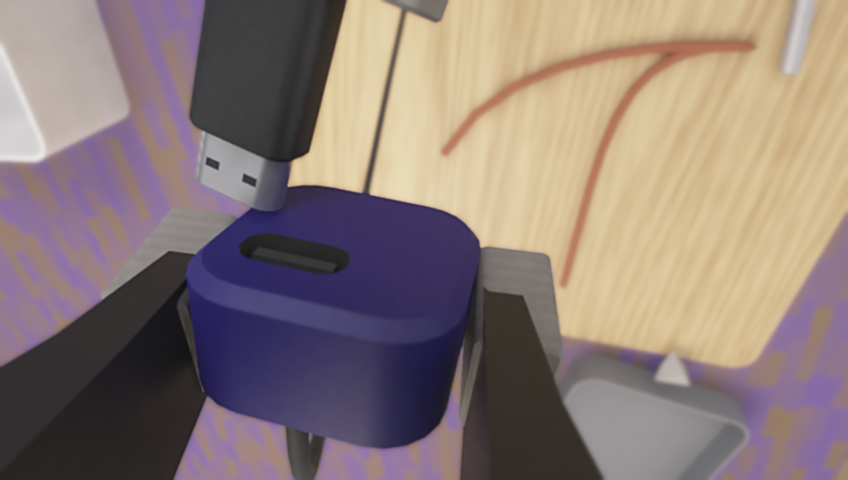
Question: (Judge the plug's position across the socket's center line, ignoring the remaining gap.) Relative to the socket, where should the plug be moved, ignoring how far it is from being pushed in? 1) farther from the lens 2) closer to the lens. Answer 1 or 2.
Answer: 2
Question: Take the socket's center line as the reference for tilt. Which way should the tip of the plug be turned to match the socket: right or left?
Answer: Right
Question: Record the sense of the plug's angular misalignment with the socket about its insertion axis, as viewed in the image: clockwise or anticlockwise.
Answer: clockwise
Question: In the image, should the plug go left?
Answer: No
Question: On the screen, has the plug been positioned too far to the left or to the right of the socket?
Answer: It has been positioned too far to the left.
